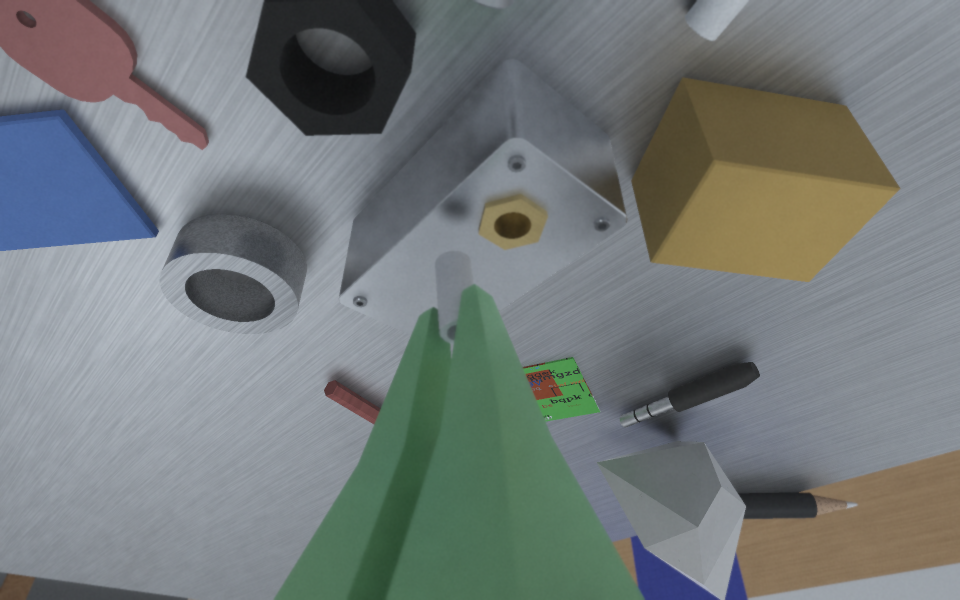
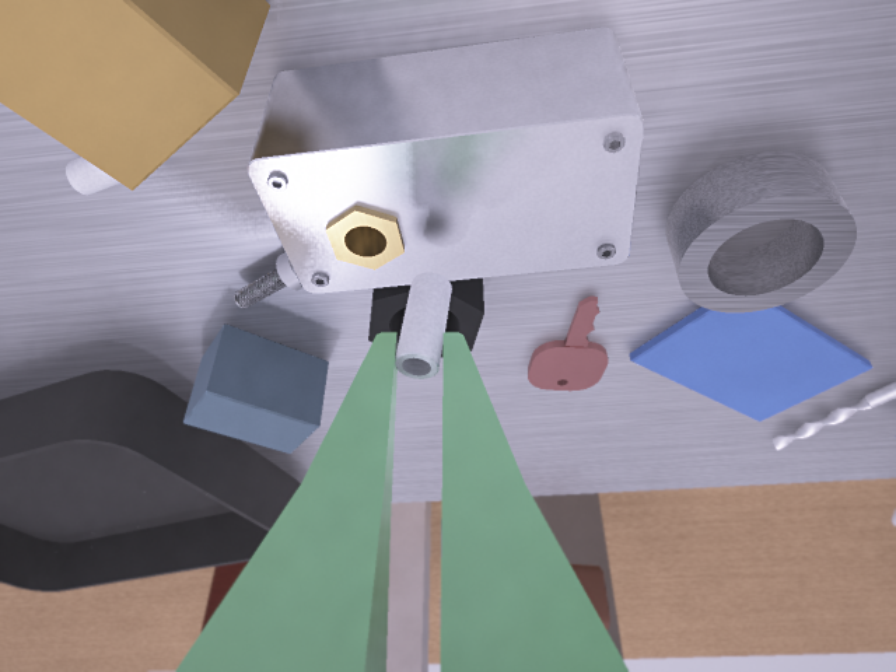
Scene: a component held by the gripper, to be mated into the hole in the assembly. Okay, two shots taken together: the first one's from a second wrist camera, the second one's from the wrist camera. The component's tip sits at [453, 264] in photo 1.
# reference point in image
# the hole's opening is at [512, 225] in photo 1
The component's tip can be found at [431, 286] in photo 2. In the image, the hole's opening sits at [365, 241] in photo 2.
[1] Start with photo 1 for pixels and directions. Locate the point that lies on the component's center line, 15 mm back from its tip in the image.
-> [457, 310]
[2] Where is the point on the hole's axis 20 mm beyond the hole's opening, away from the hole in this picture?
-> [515, 289]
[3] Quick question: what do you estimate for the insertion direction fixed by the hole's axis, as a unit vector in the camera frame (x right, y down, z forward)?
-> [0.00, -0.79, 0.61]
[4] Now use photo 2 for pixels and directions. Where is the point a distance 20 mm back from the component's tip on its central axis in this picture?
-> [417, 360]
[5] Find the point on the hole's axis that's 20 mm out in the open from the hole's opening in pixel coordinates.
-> [357, 312]
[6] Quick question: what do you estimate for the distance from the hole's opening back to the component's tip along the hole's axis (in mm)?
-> 7.9 mm
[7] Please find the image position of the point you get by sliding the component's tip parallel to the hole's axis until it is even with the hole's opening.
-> [432, 260]
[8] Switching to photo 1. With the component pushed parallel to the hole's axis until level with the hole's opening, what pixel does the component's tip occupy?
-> [454, 240]
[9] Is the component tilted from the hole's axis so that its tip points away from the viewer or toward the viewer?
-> away
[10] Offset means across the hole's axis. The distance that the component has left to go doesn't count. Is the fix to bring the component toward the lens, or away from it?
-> Toward the lens, 5.1 mm.
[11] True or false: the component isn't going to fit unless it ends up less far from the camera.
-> True
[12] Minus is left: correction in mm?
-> 14.6 mm
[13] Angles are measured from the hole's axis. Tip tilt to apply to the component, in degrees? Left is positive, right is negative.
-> -6°
